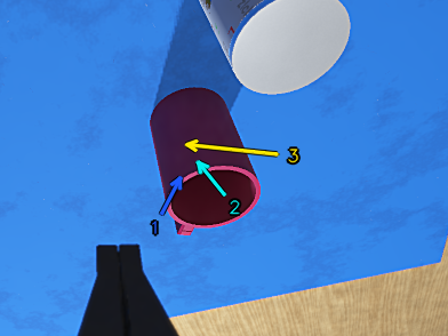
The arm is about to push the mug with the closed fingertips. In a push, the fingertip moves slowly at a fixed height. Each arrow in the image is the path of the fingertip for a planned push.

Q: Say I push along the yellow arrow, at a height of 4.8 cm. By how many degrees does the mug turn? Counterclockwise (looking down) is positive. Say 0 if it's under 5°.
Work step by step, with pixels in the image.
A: The push goes from (276, 154) to (187, 144).
In the image, it goes mostly left.
The center of mass is at (195, 156). Projected to the push's height, it's at (196, 160).
The push's line passes above the center of mass.
Pushing left, above the center of mass, turns it counterclockwise.
Answer: 33
